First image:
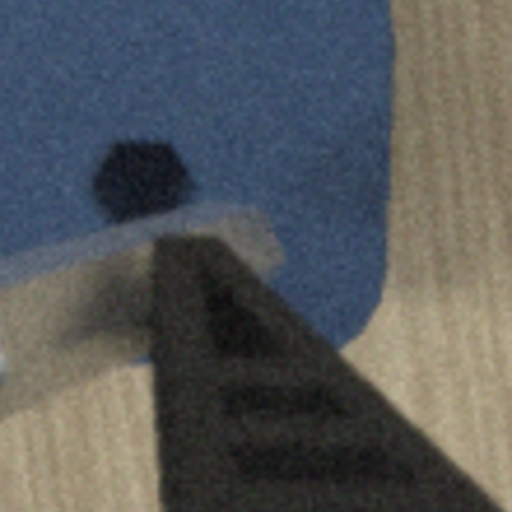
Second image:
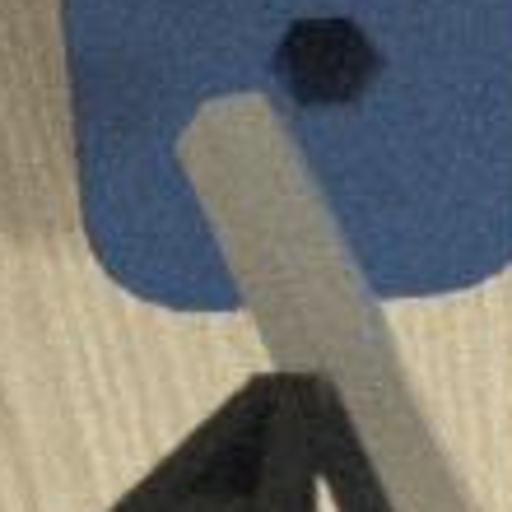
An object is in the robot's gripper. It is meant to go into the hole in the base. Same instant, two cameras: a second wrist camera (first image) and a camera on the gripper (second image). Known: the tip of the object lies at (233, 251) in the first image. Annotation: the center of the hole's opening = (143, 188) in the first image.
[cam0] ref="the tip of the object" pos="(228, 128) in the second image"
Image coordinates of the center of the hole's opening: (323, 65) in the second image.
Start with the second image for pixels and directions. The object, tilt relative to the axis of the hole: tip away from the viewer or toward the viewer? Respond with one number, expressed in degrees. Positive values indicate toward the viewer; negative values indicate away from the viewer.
17
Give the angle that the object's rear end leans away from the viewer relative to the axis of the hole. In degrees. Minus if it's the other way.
17
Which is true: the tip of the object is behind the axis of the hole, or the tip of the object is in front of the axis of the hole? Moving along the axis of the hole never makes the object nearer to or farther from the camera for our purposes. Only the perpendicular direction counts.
In front
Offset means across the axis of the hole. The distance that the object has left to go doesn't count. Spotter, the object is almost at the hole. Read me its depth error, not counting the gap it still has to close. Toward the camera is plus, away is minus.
+1.3 mm
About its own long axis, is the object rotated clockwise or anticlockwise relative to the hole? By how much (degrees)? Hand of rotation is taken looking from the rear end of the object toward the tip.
1 degree clockwise
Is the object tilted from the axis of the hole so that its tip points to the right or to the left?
Left
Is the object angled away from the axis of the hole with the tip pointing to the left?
Yes
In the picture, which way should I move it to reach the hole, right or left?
right
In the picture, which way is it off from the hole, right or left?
left
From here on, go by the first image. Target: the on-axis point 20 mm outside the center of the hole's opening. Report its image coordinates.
(122, 282)
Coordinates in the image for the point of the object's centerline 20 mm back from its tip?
(151, 281)
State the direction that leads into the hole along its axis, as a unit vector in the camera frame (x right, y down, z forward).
[0.14, -0.24, 0.96]
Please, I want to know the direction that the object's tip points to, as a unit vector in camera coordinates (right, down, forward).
[0.40, 0.04, 0.92]
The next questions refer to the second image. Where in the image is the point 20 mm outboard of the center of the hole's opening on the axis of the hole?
(344, 189)
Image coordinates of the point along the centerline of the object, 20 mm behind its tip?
(317, 315)
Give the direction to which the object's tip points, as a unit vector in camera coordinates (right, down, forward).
[-0.36, -0.64, 0.68]
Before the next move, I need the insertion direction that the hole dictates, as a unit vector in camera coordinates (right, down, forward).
[-0.10, -0.46, 0.88]
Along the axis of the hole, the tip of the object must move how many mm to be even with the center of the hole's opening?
11.0 mm
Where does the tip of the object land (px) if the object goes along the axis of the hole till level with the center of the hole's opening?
(224, 63)
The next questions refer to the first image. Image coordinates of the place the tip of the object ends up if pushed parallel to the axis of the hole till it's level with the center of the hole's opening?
(238, 200)
